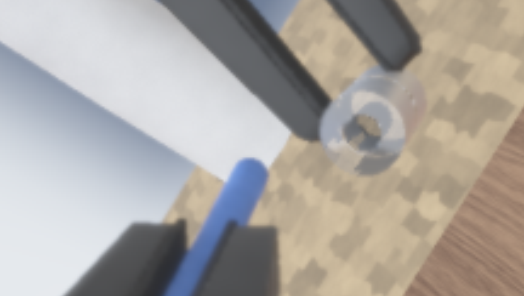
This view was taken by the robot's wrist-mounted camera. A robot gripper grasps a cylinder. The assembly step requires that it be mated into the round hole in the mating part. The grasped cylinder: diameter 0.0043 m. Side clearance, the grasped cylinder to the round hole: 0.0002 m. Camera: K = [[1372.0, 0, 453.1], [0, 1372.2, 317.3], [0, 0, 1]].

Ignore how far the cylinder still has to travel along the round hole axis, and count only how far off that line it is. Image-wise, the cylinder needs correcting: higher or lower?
Higher
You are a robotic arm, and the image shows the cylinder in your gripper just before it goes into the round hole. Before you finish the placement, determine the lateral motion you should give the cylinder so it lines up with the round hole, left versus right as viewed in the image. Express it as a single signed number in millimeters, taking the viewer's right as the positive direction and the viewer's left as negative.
+11.9 mm
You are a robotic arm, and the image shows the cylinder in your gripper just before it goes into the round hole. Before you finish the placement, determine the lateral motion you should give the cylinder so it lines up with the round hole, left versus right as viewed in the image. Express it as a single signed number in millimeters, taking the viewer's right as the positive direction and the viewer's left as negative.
+11.9 mm
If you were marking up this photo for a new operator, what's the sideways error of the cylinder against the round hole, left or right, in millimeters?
Left, 11.9 mm
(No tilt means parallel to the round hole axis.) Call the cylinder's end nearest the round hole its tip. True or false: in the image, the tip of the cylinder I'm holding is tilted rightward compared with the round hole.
False
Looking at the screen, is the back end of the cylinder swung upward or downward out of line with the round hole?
downward
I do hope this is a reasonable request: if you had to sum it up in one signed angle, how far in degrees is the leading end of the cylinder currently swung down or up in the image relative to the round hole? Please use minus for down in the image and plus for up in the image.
+8°
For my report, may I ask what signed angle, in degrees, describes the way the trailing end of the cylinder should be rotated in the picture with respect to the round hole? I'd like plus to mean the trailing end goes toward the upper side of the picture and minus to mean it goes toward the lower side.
+8°
